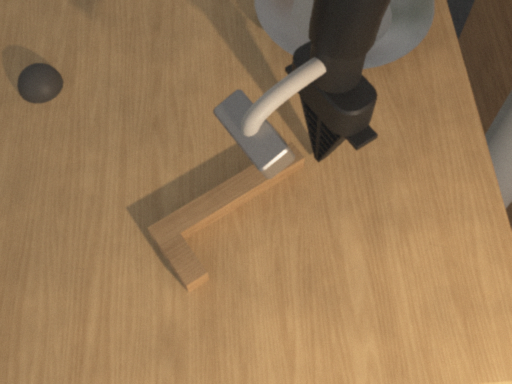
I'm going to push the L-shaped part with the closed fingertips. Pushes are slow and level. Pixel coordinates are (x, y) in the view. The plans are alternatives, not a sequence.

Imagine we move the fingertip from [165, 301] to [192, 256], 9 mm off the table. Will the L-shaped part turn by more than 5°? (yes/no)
no

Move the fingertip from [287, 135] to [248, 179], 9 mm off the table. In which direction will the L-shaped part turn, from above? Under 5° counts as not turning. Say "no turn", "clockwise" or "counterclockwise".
clockwise

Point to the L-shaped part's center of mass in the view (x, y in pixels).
[219, 210]

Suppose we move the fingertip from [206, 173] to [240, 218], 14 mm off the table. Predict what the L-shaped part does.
It slides, and turns clockwise by about 20° (seen from above).

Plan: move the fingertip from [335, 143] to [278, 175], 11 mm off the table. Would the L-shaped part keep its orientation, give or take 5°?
Yes

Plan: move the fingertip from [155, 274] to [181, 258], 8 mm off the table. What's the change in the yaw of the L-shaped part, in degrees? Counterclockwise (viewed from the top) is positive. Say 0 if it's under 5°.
0

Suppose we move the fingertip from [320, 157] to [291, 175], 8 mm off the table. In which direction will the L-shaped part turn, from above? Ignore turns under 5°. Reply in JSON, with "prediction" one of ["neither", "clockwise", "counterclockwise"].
{"prediction": "neither"}

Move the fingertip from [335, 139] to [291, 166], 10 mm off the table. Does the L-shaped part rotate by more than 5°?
No.

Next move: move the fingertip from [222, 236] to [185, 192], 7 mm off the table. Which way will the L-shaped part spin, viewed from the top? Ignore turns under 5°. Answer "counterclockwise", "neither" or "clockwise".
clockwise

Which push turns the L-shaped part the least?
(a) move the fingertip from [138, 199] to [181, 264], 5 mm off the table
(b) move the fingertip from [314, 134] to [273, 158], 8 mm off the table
(b)
